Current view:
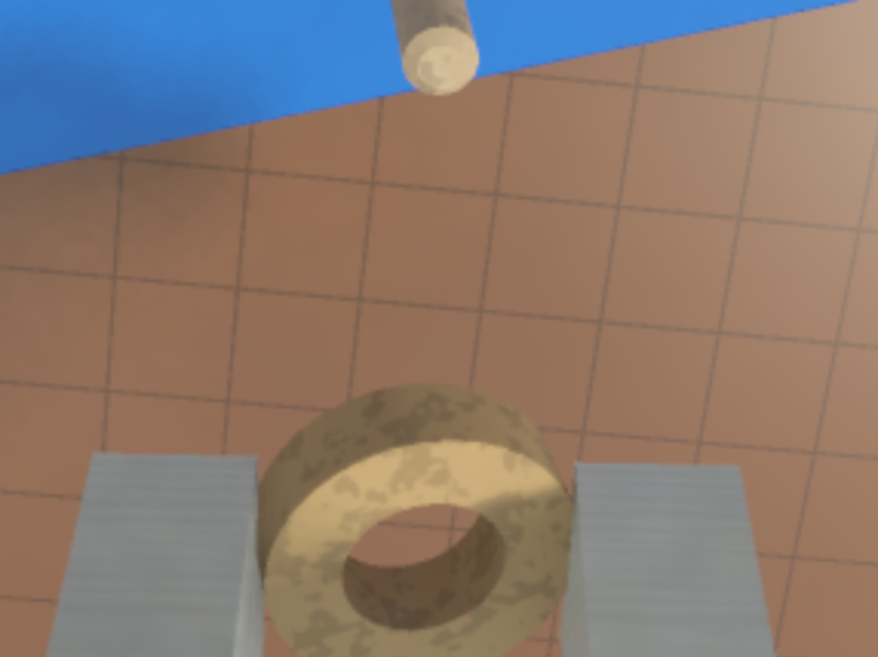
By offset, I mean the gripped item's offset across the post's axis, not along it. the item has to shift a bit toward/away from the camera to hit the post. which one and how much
toward, 15 mm
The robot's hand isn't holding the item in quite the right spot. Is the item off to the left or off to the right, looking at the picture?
It's off to the left.
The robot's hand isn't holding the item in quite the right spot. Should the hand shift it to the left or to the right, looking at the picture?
It should shift it to the right.
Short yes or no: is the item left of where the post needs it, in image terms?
Yes
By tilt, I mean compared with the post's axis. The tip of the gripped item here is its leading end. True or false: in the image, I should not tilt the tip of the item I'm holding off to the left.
True
